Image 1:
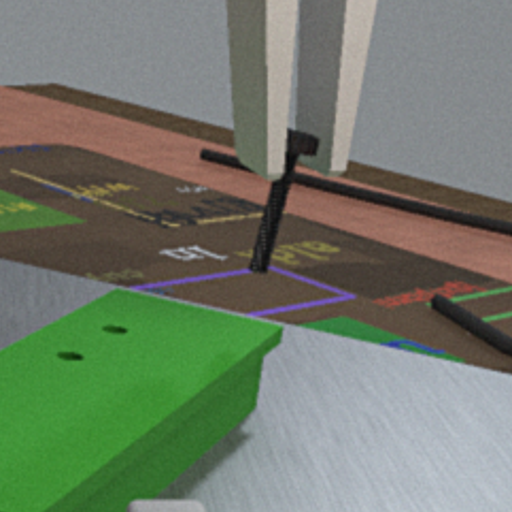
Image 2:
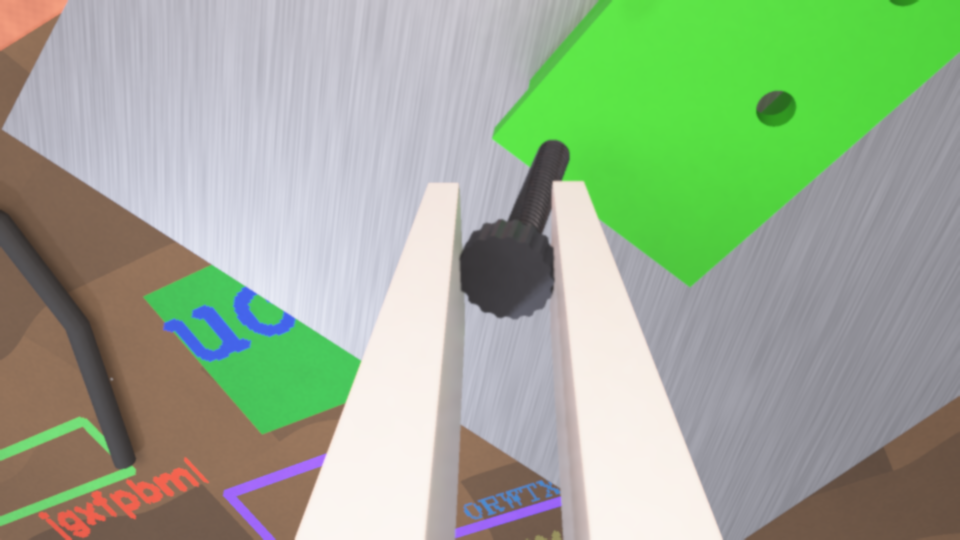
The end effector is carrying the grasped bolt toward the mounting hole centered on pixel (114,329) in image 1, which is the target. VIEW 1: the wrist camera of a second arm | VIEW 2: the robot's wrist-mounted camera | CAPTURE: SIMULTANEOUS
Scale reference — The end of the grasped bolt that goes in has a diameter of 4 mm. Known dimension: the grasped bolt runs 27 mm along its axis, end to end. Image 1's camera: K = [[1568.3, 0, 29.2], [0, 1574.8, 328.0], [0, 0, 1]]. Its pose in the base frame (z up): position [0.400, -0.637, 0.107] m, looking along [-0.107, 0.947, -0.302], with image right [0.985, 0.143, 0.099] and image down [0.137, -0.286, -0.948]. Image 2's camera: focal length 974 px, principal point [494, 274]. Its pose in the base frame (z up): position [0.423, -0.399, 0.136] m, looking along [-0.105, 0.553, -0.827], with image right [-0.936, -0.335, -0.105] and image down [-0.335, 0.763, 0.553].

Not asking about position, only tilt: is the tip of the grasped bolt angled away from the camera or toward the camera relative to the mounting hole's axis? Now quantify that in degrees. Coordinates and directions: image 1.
toward, 3°
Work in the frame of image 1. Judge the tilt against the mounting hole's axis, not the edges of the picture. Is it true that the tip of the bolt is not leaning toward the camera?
No
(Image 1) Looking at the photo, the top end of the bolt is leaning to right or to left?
right
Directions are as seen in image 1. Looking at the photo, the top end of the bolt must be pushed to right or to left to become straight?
left
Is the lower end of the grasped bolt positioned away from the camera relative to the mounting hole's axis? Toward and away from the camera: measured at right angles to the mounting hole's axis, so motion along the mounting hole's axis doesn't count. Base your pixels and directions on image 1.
yes
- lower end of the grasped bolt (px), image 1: [257, 271]
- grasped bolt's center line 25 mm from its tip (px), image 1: [292, 141]
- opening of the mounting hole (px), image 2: [776, 108]
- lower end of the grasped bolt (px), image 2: [554, 153]
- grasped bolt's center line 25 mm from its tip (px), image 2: [508, 269]
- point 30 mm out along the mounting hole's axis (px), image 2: [816, 234]
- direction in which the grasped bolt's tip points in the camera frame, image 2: [0.23, -0.55, 0.80]
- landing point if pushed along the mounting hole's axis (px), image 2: [559, 111]
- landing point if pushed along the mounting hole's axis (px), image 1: [248, 331]
